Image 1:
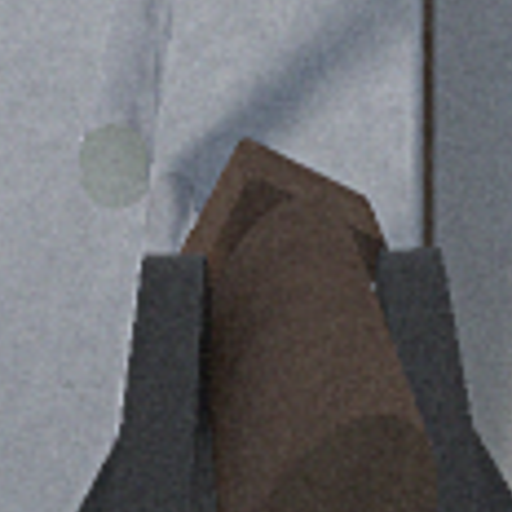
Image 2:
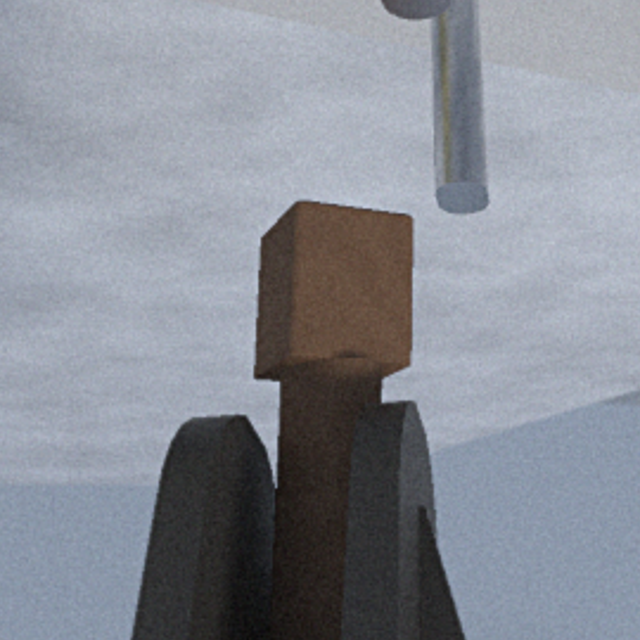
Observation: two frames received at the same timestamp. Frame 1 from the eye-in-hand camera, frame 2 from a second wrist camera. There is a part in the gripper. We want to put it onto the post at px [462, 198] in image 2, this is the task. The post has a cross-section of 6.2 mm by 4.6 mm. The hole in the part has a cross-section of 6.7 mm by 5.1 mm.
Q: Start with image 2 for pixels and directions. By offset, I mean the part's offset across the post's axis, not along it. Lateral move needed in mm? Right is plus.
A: 10.9 mm
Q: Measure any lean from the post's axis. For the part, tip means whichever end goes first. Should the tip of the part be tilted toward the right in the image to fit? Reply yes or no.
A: no
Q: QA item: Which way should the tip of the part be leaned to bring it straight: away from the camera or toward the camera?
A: The tip should be leaned 9° away from the camera.
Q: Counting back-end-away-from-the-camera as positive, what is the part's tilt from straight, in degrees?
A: 9 degrees
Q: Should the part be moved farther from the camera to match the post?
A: Yes
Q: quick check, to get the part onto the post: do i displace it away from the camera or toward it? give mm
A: away from the camera, 2.5 mm
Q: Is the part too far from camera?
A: No
